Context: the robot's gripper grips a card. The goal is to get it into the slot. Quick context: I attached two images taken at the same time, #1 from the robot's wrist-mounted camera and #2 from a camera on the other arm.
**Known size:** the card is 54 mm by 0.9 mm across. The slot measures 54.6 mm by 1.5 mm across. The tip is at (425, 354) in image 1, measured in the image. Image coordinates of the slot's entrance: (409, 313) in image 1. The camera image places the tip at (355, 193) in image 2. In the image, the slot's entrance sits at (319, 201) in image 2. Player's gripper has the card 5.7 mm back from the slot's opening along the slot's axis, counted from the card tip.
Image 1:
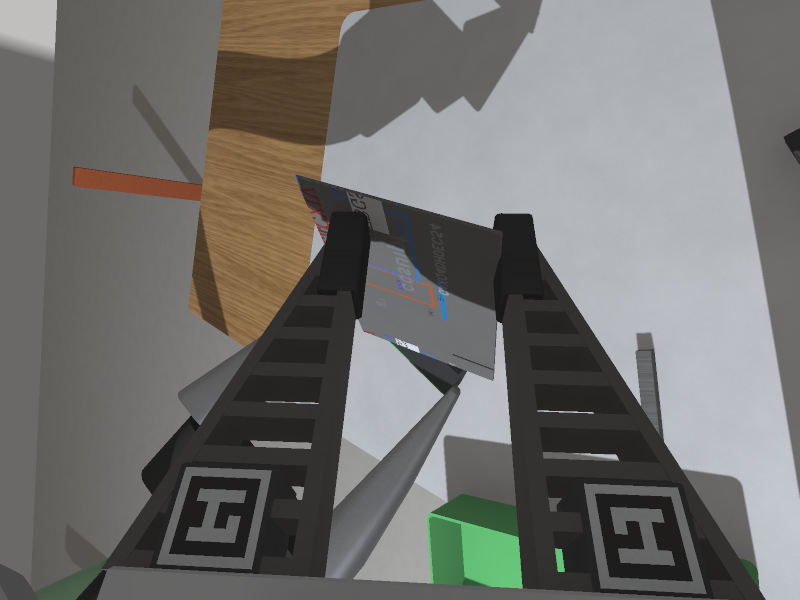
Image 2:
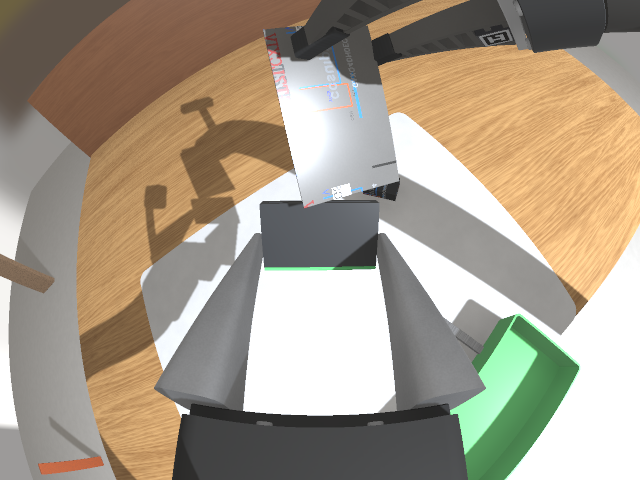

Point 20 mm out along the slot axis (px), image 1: (412, 292)
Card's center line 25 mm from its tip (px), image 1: (418, 323)
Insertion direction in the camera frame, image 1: [-0.04, 0.42, 0.91]
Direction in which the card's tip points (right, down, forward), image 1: [0.14, 0.51, 0.85]
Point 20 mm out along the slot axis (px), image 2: (319, 163)
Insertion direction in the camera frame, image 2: [0.01, 0.95, 0.31]
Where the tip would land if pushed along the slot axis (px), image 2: (355, 204)
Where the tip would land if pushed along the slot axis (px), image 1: (424, 358)

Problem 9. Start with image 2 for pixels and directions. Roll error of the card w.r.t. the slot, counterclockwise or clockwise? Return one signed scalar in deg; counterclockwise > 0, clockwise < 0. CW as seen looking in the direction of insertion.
+20

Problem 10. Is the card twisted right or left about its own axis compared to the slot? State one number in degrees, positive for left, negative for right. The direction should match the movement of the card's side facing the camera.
-20

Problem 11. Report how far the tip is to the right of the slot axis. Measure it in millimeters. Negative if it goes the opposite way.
+18

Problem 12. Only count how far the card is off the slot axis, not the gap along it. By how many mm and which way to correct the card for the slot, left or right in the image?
18 mm left

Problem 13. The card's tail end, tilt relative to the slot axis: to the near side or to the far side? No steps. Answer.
Near side

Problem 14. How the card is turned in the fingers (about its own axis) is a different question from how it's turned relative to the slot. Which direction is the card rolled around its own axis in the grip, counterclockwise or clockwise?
Clockwise

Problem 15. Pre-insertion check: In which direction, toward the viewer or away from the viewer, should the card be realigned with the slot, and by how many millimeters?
Away from the viewer, 8 mm

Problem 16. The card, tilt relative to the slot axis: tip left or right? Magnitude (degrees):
11° right

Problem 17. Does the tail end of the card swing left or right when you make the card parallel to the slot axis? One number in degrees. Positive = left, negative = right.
-11

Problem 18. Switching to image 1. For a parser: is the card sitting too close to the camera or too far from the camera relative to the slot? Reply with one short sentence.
It is too close to the camera.

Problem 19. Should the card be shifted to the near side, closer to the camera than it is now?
No

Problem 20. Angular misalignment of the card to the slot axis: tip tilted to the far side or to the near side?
Near side
